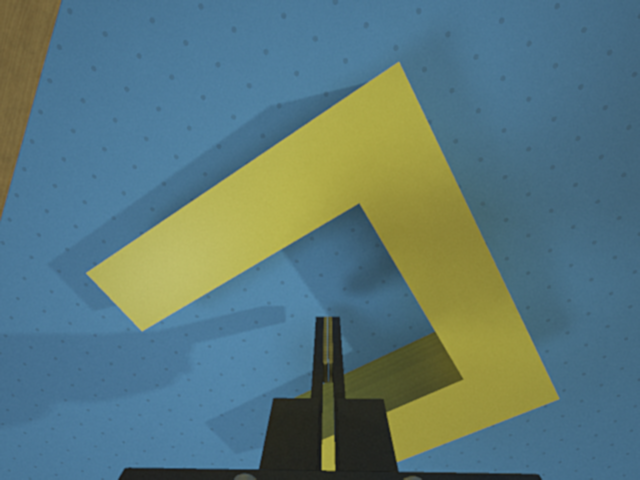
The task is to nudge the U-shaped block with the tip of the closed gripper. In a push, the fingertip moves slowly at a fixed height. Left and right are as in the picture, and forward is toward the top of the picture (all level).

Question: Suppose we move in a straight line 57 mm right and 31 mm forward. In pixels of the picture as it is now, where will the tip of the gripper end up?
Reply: (471, 261)

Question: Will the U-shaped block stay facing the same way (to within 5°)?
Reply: Yes.
